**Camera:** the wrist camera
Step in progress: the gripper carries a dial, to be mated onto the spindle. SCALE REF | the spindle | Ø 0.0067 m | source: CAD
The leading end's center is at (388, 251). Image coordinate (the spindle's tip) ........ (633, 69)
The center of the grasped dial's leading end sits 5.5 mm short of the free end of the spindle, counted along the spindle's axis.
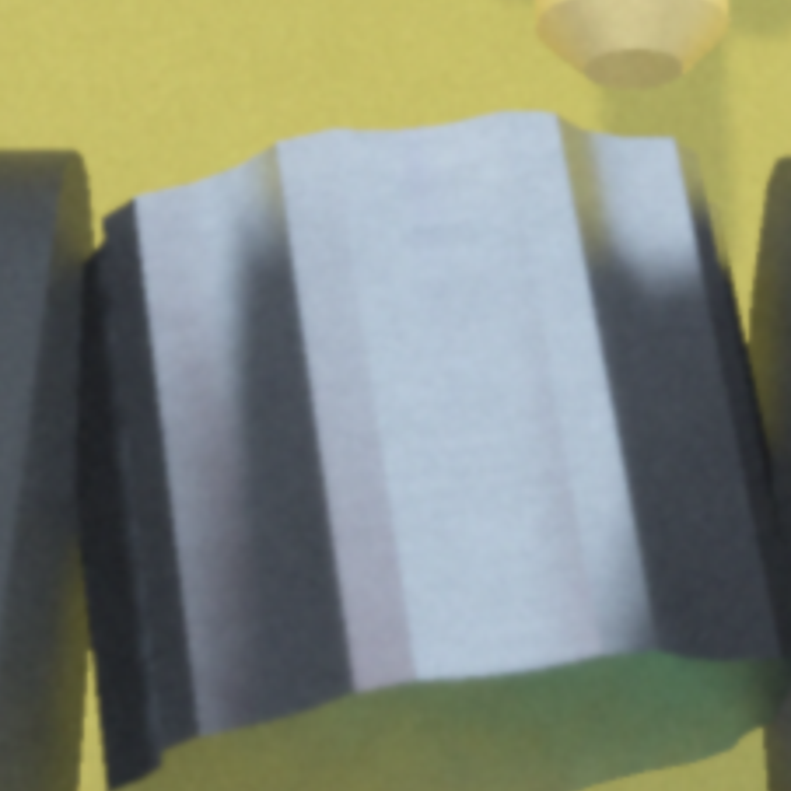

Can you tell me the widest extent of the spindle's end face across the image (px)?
101 px
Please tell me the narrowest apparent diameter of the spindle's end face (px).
41 px
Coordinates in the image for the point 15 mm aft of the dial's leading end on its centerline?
(456, 681)
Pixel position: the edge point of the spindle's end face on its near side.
(635, 49)
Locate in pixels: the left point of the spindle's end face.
(583, 70)
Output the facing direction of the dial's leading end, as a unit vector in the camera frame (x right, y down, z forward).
[-0.15, -0.89, 0.44]
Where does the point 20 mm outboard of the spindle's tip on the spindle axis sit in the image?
(652, 649)
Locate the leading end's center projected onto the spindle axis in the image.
(638, 218)
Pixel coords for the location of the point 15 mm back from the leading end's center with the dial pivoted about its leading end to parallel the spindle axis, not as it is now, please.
(385, 686)
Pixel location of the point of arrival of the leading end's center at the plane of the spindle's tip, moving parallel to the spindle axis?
(389, 105)
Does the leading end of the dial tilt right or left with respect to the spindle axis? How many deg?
Left, 8.9 degrees
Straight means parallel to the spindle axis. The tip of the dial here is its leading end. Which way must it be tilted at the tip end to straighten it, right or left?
right
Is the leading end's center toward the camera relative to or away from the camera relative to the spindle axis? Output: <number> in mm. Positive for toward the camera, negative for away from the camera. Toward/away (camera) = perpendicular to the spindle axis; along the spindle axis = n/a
-3
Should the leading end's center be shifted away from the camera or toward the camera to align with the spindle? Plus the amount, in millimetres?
Toward, 3 mm
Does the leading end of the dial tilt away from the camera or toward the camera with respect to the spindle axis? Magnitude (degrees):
Toward, 0.4 degrees
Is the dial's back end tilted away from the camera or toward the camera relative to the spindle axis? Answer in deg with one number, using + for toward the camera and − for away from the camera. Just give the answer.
-0.4
